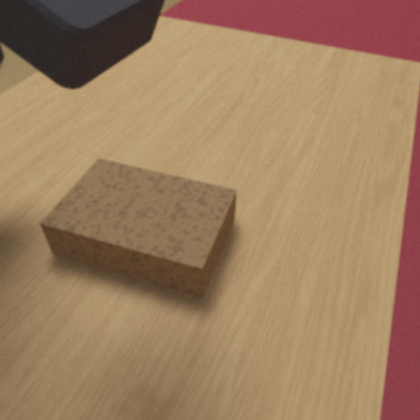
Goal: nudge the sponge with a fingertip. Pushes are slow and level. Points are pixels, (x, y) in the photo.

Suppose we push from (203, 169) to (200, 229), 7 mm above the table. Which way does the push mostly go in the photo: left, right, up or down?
down

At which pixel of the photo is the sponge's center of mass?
(145, 221)

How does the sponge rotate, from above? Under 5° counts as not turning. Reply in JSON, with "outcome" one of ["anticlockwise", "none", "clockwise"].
{"outcome": "clockwise"}
